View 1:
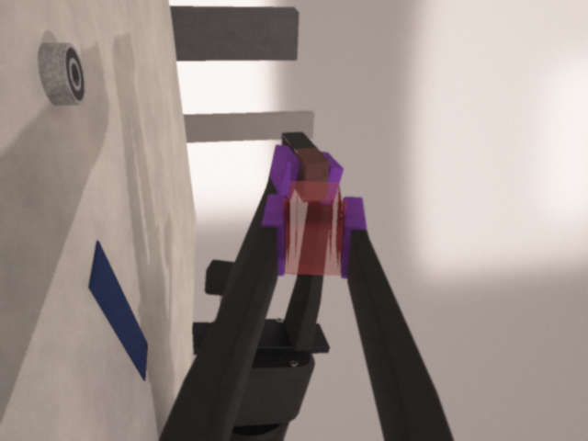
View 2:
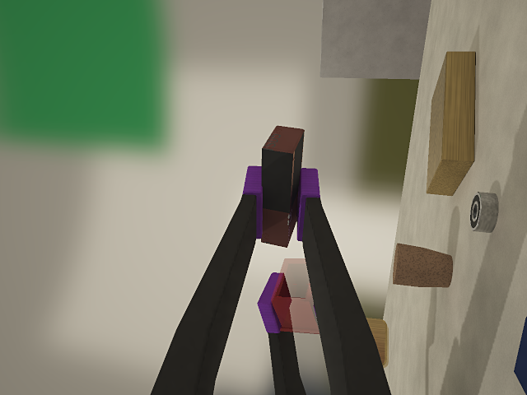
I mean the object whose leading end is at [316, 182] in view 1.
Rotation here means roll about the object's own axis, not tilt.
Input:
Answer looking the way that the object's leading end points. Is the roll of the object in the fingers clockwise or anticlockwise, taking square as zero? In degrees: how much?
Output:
clockwise, 13 deg
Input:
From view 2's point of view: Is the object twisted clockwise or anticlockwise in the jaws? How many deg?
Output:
clockwise, 13 deg
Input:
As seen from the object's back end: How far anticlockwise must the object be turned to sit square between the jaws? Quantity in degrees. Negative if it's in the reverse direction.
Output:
13
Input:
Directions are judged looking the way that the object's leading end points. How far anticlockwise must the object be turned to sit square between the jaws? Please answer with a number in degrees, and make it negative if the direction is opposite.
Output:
13
